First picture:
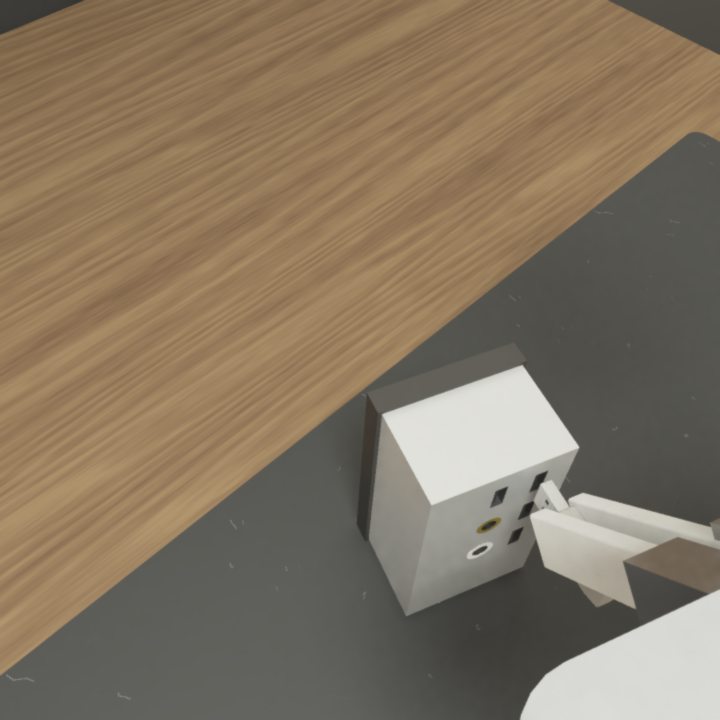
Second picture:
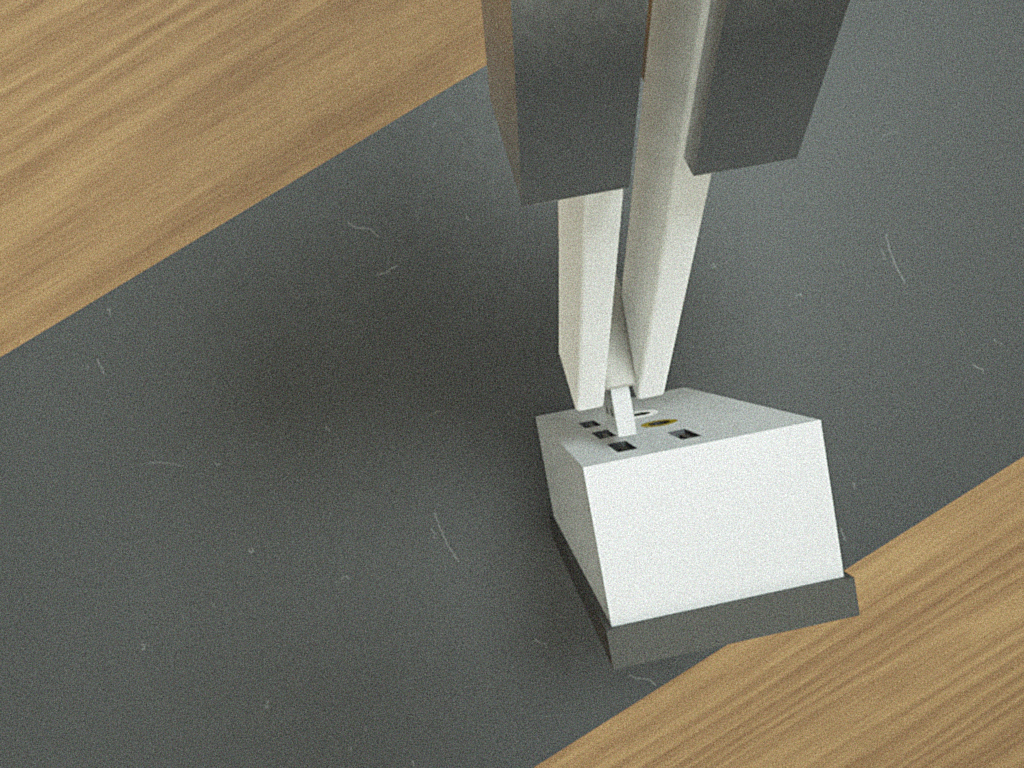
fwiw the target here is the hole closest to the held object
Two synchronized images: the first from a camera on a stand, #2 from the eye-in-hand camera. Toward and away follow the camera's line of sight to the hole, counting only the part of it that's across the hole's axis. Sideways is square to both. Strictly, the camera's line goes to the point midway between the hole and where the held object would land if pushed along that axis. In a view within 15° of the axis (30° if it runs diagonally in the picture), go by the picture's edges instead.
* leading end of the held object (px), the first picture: (542, 489)
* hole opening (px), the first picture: (538, 481)
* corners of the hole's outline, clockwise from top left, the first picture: (536, 475), (548, 470), (540, 488), (528, 492)
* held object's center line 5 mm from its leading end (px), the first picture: (549, 502)
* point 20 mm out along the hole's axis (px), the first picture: (569, 530)
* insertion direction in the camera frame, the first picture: [-0.40, -0.74, 0.55]
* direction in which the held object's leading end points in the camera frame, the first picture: [-0.40, -0.74, 0.55]
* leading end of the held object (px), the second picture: (622, 432)
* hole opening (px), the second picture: (621, 446)
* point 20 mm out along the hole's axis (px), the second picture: (607, 367)
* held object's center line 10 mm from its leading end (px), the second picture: (615, 392)
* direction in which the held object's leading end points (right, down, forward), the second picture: [0.18, 0.98, 0.09]
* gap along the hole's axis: 3.4 mm
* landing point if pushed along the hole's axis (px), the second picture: (624, 446)
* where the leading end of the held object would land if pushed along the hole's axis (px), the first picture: (537, 481)
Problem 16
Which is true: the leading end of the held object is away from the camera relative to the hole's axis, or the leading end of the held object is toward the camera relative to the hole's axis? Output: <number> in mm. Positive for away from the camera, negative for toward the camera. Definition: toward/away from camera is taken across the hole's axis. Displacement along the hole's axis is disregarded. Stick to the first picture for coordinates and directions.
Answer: -0.5
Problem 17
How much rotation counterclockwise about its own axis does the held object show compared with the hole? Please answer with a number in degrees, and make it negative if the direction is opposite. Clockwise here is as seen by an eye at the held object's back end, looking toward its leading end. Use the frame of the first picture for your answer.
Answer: 0
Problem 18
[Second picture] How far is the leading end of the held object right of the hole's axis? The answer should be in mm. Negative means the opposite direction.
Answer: 0.7
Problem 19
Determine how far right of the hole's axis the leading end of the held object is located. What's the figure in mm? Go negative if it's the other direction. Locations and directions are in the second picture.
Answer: 0.7
